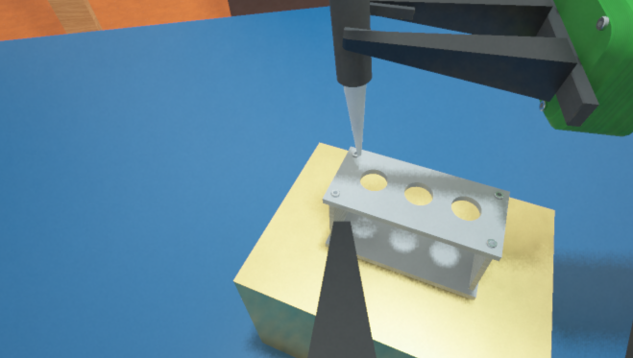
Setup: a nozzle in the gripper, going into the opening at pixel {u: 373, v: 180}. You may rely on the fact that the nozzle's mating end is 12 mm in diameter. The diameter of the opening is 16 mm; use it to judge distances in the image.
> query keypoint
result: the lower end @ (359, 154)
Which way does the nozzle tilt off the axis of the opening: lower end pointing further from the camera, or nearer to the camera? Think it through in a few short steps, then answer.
Lower end at (359, 154)
50 mm back along its center line: (354, 74)
If it were straight, that would be at (363, 81)
The difference has a component of 7.9 px further from the camera
At about 1.24 px/mm, that's 7.9 / 1.24 = 6.4 mm
Its upper end leans asin(6.4 / 50) = 7° that way, so its lower end points nearer to the camera
=> nearer
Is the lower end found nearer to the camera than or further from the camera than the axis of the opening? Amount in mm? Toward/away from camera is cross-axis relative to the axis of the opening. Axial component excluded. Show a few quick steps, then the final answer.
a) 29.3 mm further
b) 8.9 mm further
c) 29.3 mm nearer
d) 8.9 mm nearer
Lower end at (359, 154), opening at (373, 180)
Gap along the axis ≈ 10.6 mm
Pushed straight in, it lands at (358, 167)
Its miss has a component of 11.7 px further from the camera
Scale that way ≈ 1.32 px/mm
Offset = 11.7 / 1.32 = 8.9 mm
=> b
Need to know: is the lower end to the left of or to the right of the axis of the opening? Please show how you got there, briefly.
Lower end at (359, 154), opening at (373, 180)
Gap along the axis ≈ 10.6 mm
Pushed straight in, it lands at (358, 167)
Its miss has a component of 16.2 px to the left
Scale that way ≈ 1.74 px/mm
Offset = 16.2 / 1.74 = 9.3 mm
=> left
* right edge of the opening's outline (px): (388, 181)
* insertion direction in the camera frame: [0.00, 0.68, 0.73]
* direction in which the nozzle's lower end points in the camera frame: [0.08, 0.77, 0.63]
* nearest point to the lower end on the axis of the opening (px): (375, 167)
